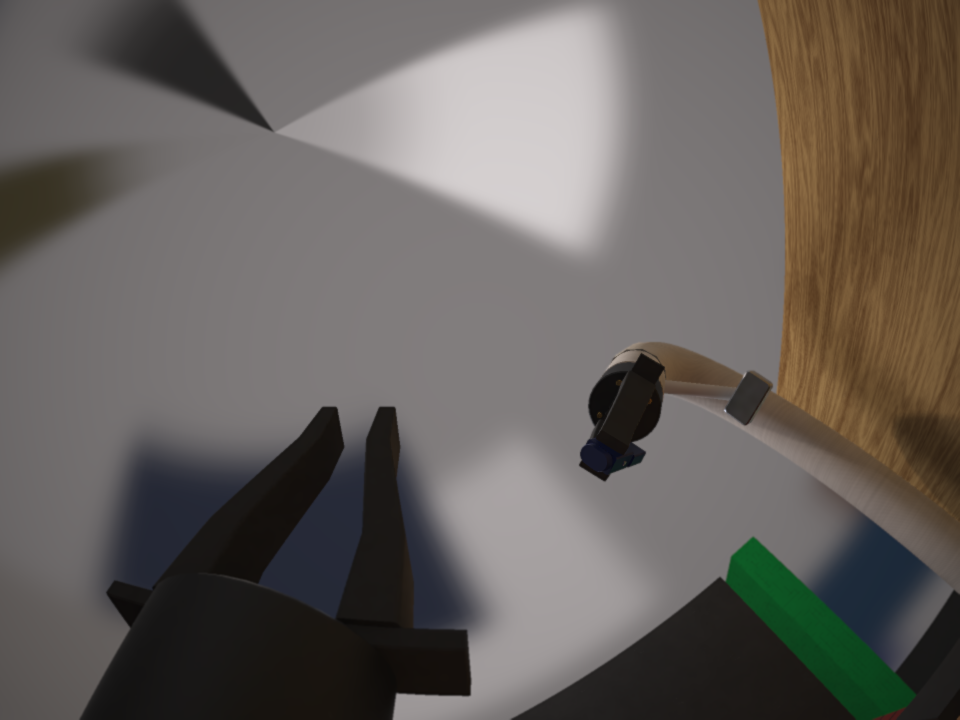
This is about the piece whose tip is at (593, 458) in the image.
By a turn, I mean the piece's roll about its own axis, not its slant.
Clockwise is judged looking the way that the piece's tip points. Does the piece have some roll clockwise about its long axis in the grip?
yes
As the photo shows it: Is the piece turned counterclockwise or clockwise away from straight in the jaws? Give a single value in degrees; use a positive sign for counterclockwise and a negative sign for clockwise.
6
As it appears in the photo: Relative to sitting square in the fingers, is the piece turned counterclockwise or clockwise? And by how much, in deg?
counterclockwise, 6°
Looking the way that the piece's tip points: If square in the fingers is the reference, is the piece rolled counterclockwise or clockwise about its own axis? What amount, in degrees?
clockwise, 6°
